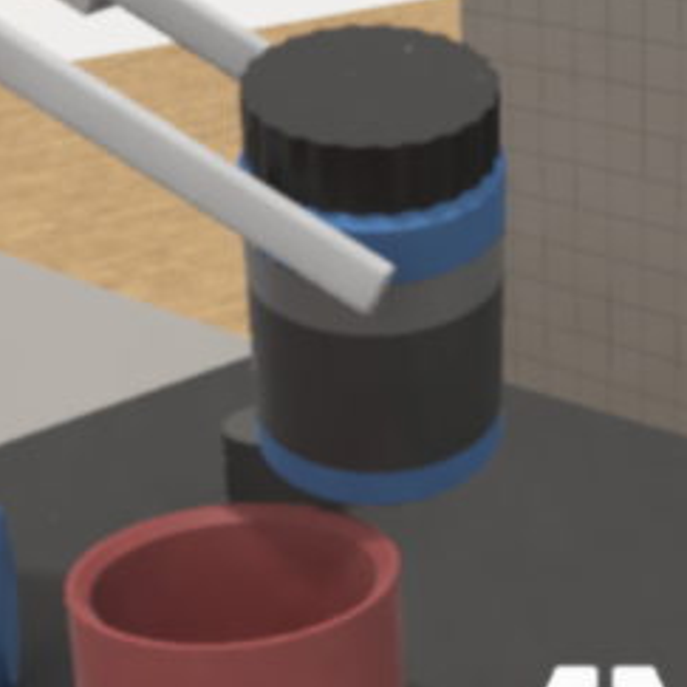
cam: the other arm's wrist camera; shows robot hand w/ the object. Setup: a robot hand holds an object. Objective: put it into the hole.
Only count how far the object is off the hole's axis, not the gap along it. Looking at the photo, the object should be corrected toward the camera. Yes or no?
Yes
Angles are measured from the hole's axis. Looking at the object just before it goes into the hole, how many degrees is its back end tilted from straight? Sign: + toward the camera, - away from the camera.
+16°
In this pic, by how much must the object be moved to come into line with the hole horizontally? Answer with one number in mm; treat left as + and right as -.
+25.8 mm
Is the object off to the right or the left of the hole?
It's off to the right.
